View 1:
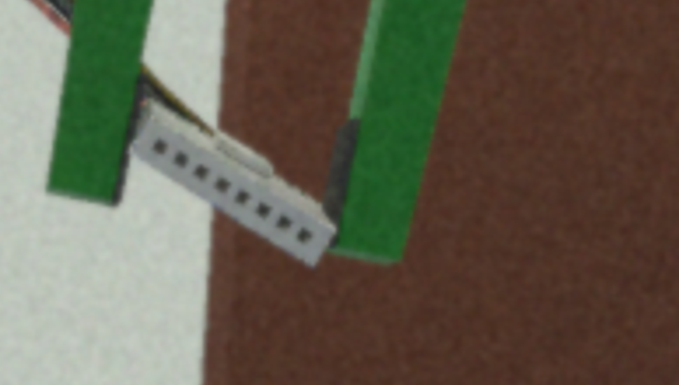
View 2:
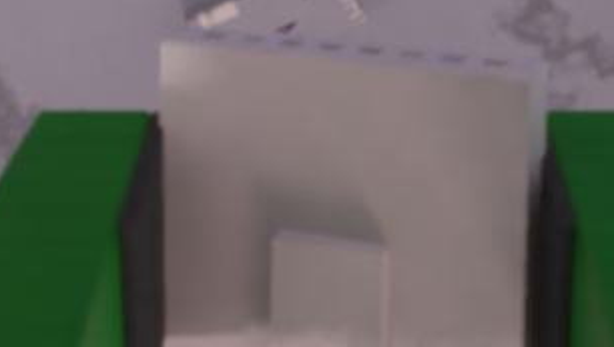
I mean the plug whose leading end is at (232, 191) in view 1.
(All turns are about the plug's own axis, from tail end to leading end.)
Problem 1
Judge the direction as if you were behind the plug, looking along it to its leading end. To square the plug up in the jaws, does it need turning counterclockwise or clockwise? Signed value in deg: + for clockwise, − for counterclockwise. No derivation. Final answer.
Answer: 20

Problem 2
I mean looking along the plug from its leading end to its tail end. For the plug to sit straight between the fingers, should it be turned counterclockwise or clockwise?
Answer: counterclockwise

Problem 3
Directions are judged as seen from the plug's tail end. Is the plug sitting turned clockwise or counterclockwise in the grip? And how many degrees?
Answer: counterclockwise, 20 degrees

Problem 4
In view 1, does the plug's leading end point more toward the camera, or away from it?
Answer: toward

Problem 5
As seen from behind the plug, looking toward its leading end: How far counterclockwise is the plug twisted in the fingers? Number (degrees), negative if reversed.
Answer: 20
